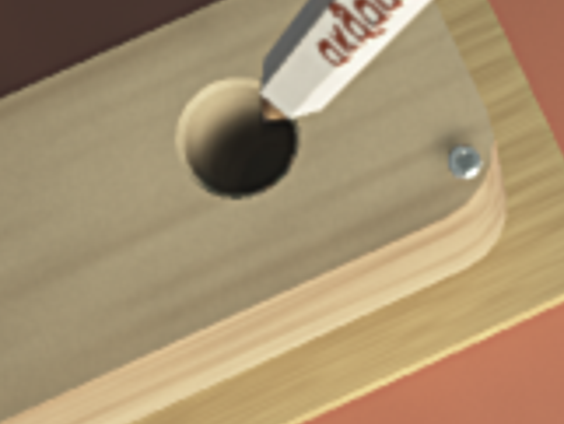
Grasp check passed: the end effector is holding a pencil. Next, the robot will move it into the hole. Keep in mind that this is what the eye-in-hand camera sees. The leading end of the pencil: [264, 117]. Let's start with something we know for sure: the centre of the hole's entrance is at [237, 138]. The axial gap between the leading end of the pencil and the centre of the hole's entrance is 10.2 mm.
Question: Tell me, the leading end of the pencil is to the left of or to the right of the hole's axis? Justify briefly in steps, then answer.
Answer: Leading end at [264, 117], hole at [237, 138]
Gap along the axis ≈ 10.2 mm
Pushed straight in, it lands at [286, 146]
Its miss has a component of 49.0 px to the right
Scale that way ≈ 7.74 px/mm
Offset = 49.0 / 7.74 = 6.3 mm
Answer: right
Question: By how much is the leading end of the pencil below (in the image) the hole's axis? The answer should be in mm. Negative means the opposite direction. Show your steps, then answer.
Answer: Leading end at [264, 117], hole at [237, 138]
Gap along the axis ≈ 10.2 mm
Pushed straight in, it lands at [286, 146]
Its miss has a component of 7.9 px toward the bottom of the picture
Scale that way ≈ 7.55 px/mm
Offset = 7.9 / 7.55 = 1.0 mm
Answer: 1.0
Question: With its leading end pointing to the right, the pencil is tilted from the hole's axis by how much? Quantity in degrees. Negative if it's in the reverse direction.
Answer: -30
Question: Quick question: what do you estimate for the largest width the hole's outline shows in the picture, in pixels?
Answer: 113 px
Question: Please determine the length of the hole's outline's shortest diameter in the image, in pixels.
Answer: 108 px
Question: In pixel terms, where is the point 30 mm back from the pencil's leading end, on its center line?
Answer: [345, 23]
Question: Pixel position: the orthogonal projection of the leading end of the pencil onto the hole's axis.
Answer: [211, 108]
